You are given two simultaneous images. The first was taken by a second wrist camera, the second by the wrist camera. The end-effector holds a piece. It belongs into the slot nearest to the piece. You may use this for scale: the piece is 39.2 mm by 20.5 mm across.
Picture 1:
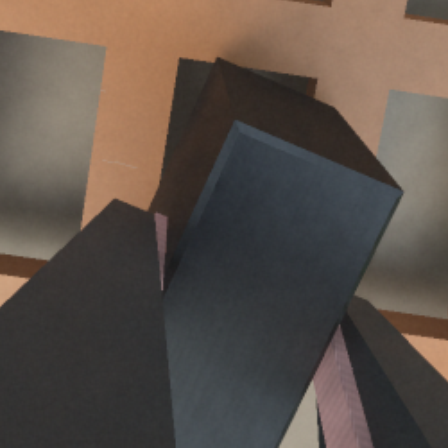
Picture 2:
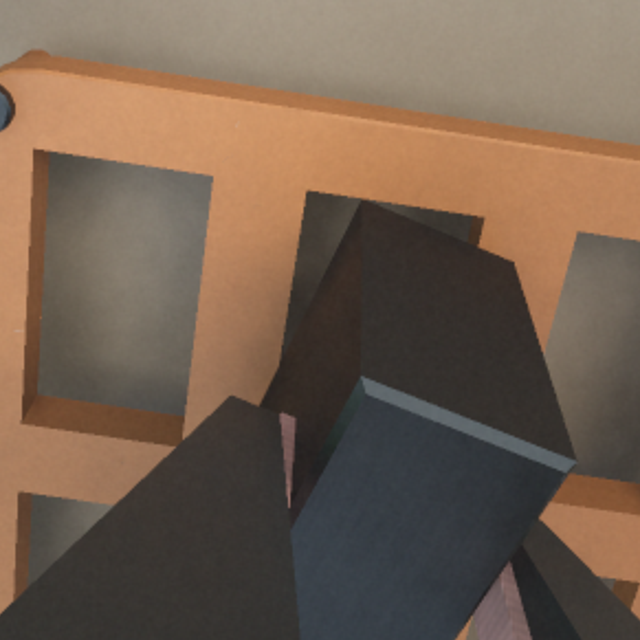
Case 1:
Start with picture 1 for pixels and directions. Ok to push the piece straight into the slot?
Not yet. Turn the piece 15° anticlockwise, as seen from its rear end. Then guide it straight in.
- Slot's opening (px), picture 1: (227, 189)
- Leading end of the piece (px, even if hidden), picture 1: (225, 189)
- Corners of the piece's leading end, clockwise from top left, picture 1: (219, 62), (326, 108), (231, 311), (126, 268)
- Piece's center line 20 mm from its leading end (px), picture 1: (234, 242)
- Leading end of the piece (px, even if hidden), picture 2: (371, 350)
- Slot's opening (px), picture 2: (368, 345)
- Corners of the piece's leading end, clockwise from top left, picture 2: (365, 204), (503, 261), (376, 478), (252, 430)
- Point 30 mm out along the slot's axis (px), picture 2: (373, 504)
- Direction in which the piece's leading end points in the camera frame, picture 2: [0.05, -0.37, 0.93]
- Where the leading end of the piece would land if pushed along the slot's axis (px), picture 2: (371, 347)
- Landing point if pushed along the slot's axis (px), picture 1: (225, 187)

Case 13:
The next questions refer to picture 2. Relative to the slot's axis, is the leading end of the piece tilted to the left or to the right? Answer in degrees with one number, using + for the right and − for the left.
1
